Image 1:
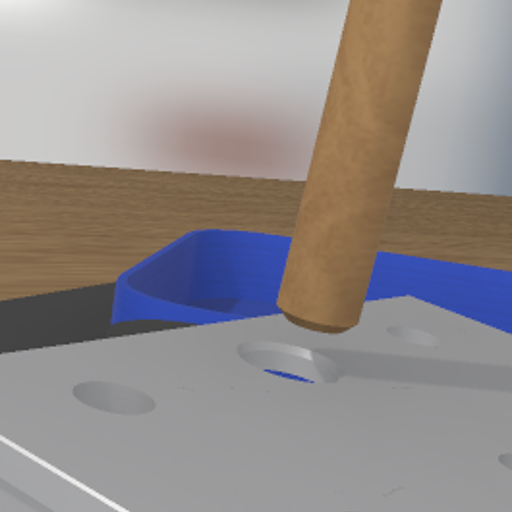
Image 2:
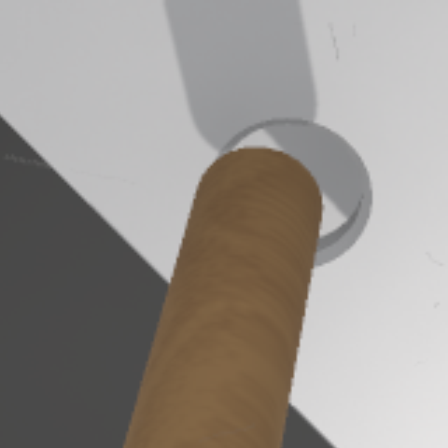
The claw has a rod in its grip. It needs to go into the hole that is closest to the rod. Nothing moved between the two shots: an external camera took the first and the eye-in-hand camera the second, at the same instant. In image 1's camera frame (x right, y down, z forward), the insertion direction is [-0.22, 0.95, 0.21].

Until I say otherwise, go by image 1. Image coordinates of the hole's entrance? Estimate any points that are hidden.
[291, 361]
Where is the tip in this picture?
[315, 322]
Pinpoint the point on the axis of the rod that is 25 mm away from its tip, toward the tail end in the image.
[349, 184]
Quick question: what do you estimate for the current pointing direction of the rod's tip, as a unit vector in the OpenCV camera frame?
[-0.22, 0.95, 0.22]
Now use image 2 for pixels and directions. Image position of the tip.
[260, 198]
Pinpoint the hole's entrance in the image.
[289, 196]
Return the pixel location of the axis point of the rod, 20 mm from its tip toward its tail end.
[239, 287]
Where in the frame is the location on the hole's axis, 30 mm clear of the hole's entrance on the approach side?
[260, 330]
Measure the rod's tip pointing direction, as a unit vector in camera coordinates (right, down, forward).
[0.15, -0.66, 0.73]
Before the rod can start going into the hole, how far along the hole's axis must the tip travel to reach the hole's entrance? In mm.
6.8 mm
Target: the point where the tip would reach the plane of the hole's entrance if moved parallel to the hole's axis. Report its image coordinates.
[267, 170]
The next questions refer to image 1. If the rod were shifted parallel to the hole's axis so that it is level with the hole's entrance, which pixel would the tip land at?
[305, 359]
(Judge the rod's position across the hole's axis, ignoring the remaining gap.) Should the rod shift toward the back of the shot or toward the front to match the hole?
Toward the front
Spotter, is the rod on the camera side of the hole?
No
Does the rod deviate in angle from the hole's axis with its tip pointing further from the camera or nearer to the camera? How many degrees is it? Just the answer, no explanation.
0.2 degrees further
